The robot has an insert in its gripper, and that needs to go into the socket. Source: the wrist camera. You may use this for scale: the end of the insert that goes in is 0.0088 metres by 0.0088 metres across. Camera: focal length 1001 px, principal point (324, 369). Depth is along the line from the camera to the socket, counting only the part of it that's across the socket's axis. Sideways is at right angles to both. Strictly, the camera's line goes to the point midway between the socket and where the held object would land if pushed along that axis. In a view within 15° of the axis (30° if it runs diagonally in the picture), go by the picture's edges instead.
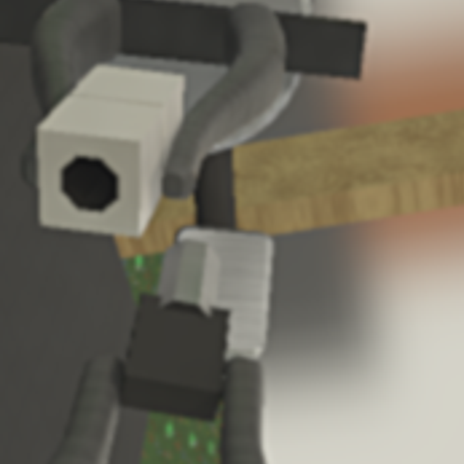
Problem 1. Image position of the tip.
(191, 263)
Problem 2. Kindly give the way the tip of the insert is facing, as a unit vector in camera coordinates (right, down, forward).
[-0.04, -0.56, 0.83]
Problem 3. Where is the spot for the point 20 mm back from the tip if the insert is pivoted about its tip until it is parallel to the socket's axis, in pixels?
(168, 322)
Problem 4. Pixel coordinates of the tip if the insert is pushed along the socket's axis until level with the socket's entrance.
(193, 259)
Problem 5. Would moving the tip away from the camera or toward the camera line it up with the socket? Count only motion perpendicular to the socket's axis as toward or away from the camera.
Toward
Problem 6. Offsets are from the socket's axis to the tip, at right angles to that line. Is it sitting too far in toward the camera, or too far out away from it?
Too far out away from it
